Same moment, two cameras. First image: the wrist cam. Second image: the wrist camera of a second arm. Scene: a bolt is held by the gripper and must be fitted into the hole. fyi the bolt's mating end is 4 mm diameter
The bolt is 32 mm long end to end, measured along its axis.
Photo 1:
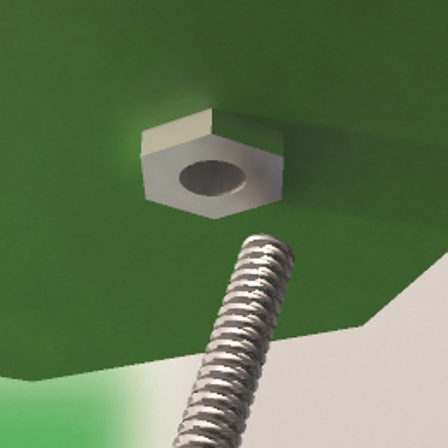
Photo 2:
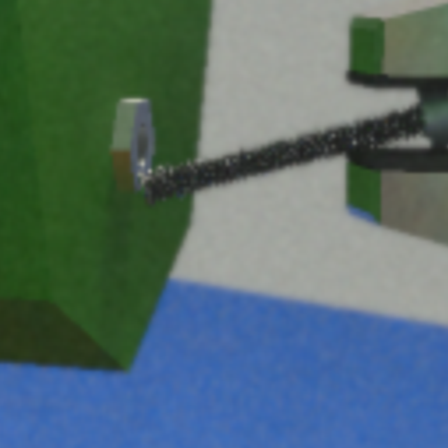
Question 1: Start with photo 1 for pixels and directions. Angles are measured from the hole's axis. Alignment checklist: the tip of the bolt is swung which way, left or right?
right
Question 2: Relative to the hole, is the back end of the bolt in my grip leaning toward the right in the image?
No
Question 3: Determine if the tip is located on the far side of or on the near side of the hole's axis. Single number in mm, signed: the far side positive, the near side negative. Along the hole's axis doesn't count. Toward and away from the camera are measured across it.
7
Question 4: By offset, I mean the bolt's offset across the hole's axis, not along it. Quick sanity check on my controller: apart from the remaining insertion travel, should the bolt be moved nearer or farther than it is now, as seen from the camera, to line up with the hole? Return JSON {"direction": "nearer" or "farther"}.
{"direction": "nearer"}
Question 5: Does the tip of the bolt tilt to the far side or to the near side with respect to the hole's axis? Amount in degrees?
12° to the far side
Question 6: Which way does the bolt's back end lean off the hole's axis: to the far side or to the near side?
Near side
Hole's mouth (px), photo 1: [212, 178]
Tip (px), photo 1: [269, 251]
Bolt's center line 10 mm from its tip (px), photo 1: [229, 372]
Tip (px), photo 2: [142, 189]
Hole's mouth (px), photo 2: [142, 145]
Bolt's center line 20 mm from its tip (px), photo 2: [336, 141]
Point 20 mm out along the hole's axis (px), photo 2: [335, 152]
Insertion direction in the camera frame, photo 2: [-0.92, -0.02, 0.40]
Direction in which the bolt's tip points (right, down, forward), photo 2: [-0.94, 0.26, 0.21]
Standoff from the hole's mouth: 2 mm
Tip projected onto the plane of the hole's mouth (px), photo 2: [126, 189]
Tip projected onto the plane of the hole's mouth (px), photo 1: [268, 228]
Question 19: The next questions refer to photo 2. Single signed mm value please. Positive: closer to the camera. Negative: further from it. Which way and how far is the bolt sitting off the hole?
6
